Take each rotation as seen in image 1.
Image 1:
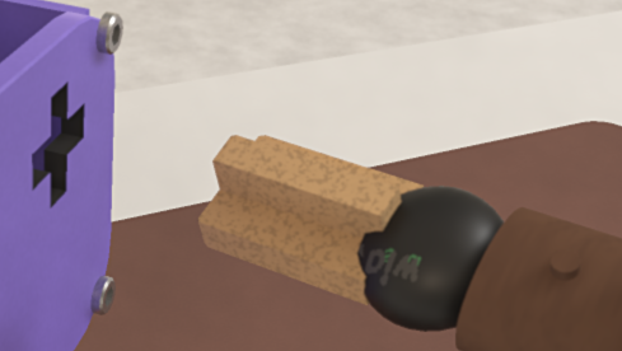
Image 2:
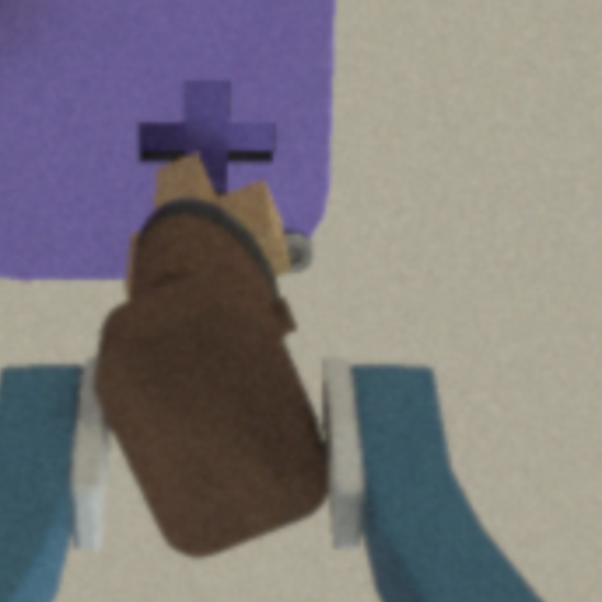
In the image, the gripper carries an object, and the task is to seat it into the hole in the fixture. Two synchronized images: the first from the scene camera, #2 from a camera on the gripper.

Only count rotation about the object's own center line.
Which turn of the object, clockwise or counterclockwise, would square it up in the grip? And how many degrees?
clockwise, 23°

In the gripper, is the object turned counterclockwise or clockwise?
counterclockwise
